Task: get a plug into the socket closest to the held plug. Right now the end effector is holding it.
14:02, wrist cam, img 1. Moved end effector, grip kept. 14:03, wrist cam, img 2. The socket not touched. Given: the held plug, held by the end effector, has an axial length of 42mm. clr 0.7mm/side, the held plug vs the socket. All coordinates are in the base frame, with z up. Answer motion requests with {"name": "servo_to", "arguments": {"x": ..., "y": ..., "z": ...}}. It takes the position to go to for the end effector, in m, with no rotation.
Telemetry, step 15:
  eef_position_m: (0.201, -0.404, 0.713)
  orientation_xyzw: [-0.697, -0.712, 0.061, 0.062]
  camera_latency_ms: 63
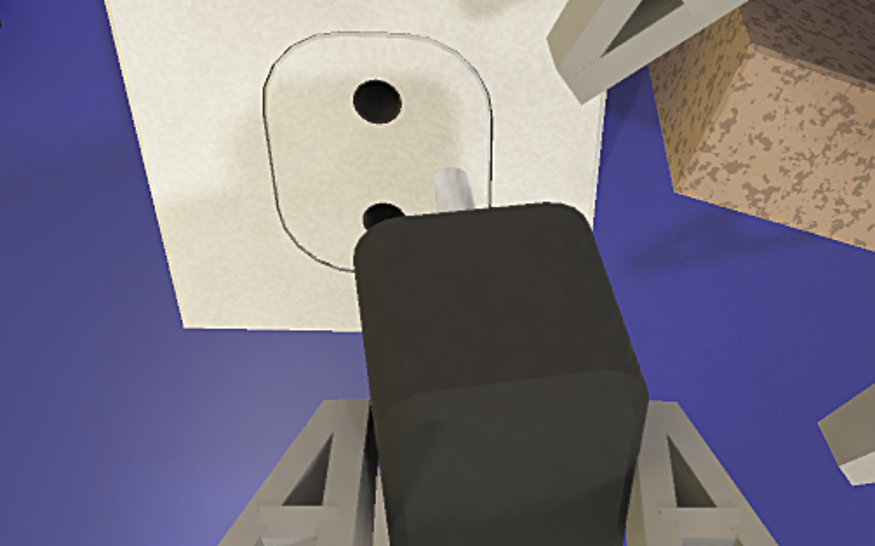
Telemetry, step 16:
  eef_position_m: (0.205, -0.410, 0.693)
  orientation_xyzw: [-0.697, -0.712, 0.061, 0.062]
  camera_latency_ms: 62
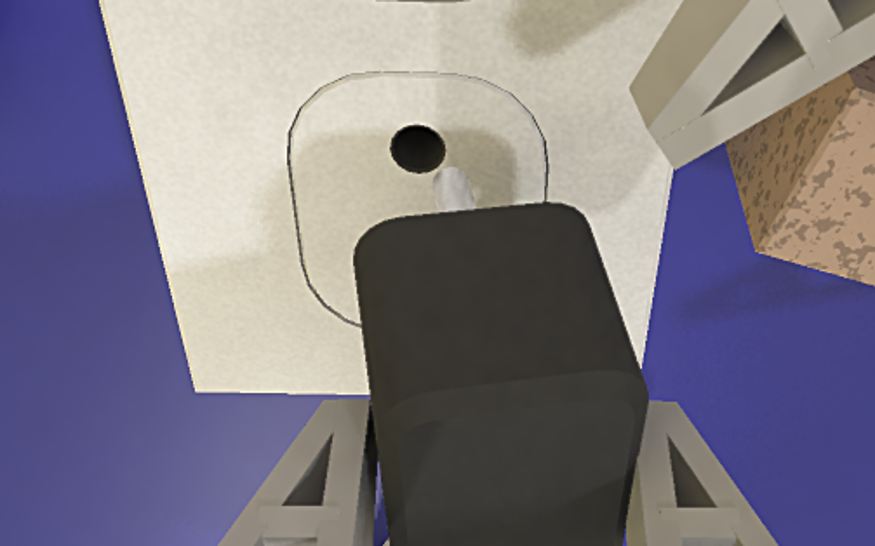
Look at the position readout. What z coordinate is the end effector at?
0.693 m
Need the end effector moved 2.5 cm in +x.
{"name": "servo_to", "arguments": {"x": 0.230, "y": -0.410, "z": 0.693}}
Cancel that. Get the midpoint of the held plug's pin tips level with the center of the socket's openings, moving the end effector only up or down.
{"name": "servo_to", "arguments": {"x": 0.205, "y": -0.410, "z": 0.690}}
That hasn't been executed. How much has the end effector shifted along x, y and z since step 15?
(0.004, -0.006, -0.020)
